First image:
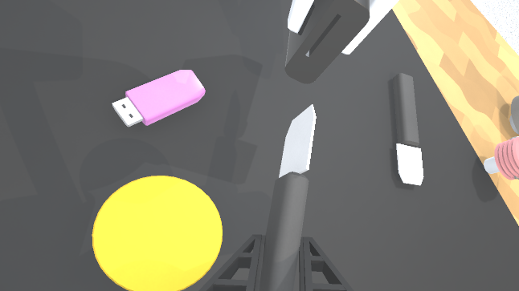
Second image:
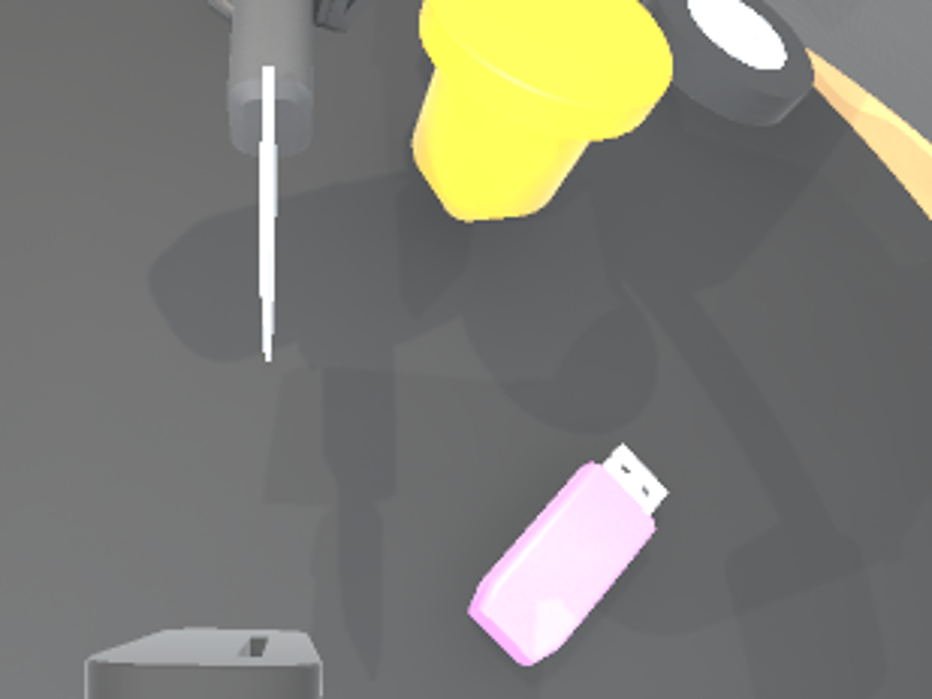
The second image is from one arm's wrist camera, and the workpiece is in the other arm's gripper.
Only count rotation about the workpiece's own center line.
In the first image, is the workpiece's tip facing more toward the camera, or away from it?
Away
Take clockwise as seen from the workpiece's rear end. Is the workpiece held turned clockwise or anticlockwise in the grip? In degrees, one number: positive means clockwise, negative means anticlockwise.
27
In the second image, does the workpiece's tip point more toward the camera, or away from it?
Toward
